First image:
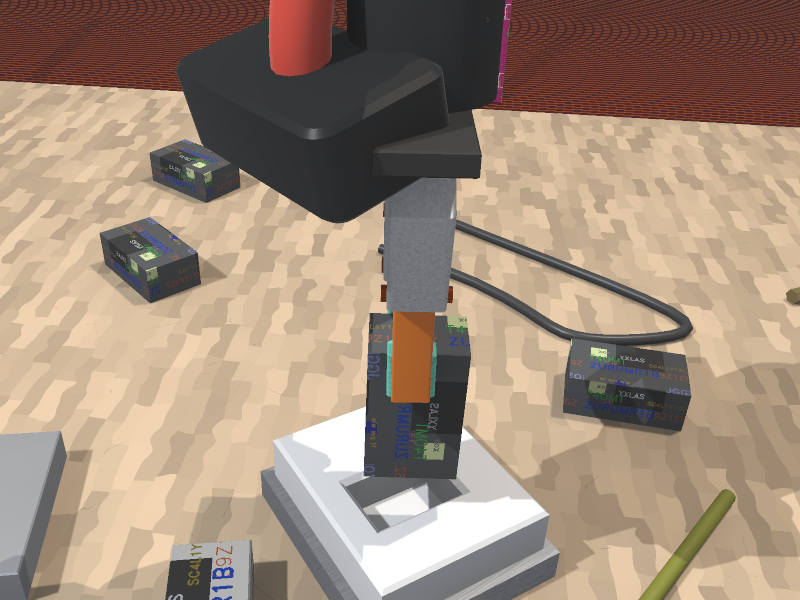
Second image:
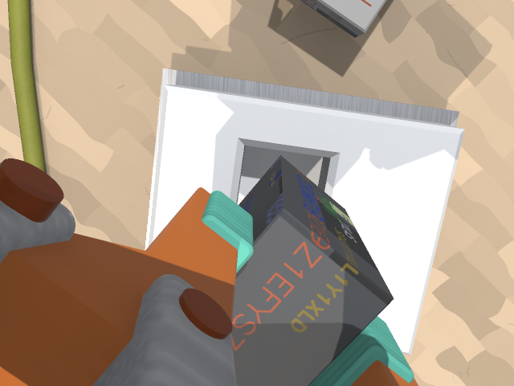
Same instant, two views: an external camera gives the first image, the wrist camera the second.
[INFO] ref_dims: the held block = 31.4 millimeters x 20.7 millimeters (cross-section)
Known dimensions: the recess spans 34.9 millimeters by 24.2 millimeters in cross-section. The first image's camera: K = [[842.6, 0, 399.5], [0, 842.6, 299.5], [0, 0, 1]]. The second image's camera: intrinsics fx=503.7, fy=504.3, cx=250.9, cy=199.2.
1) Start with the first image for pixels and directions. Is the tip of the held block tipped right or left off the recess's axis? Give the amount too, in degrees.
1° left

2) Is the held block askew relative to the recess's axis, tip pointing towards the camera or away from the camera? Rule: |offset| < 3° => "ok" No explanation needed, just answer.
ok

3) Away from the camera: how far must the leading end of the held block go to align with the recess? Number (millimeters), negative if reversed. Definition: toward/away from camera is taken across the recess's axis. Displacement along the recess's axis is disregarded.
1.7

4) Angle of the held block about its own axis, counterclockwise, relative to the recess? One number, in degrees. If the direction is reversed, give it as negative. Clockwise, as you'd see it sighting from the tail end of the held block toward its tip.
-31

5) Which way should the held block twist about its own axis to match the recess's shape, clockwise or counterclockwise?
counterclockwise

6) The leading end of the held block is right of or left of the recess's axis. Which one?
right

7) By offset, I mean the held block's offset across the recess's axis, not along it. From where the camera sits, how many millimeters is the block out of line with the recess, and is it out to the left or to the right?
1.2 mm, to the right

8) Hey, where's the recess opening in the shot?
(404, 486)

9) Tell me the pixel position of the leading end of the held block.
(409, 456)

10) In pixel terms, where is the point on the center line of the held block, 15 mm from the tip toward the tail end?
(411, 424)

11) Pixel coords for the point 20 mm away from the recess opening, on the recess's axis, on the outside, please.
(406, 445)

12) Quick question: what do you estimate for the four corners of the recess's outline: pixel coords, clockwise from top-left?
(345, 482), (426, 449), (463, 490), (379, 527)

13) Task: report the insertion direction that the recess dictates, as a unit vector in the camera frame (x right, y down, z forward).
[-0.04, 0.84, 0.55]

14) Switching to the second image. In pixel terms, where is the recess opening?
(278, 213)

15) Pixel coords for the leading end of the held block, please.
(271, 229)

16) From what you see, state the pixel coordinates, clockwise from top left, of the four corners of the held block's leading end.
(280, 154), (344, 208), (263, 298), (200, 249)

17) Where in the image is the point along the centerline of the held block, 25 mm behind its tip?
(270, 264)

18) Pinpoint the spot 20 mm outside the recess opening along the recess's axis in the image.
(280, 234)

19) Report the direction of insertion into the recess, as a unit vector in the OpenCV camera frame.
[0.02, -0.23, 0.97]

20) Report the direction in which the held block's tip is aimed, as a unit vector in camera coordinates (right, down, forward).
[0.05, -0.22, 0.97]

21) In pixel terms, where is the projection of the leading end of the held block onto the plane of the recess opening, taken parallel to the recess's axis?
(270, 212)

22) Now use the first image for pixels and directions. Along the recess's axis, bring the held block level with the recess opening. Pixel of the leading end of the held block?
(407, 490)

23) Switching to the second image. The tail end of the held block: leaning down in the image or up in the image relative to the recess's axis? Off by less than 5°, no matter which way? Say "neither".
neither

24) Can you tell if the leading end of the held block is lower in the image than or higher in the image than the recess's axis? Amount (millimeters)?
0.2 mm higher
